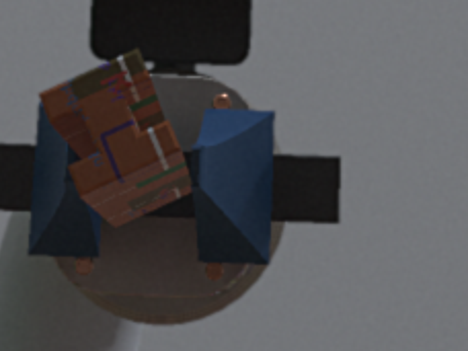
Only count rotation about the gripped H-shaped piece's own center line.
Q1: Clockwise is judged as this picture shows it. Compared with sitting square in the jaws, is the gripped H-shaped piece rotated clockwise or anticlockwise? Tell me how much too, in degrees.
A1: 27 degrees anticlockwise
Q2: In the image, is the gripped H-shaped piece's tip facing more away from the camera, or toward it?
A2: toward
